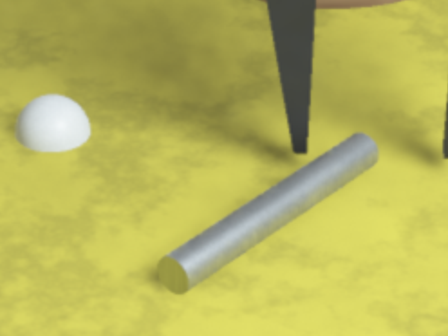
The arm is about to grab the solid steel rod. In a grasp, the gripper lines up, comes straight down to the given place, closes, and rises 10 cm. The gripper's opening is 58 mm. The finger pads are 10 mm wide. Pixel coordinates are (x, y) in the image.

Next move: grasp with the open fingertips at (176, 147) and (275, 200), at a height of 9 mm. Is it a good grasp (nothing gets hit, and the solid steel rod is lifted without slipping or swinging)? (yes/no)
no
